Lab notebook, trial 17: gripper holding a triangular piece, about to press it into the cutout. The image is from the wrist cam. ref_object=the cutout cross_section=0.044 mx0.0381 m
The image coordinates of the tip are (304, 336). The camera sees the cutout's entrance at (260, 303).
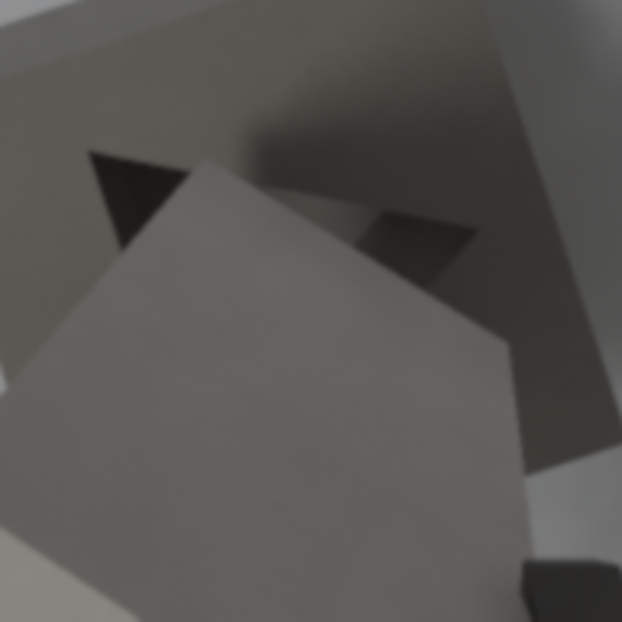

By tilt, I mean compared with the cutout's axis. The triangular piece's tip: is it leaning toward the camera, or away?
away
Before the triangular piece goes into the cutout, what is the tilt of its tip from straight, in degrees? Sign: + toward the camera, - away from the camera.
-7°
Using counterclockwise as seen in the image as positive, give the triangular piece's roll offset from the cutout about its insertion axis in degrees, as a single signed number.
-19
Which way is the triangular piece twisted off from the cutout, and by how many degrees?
Clockwise, 19°
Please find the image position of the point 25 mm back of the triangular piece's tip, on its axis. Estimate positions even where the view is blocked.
(286, 393)
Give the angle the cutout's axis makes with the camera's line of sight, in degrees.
17
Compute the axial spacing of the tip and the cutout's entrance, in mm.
13.8
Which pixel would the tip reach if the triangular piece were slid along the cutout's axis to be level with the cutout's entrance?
(294, 297)
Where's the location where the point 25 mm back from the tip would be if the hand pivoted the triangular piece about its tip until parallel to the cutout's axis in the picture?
(325, 420)
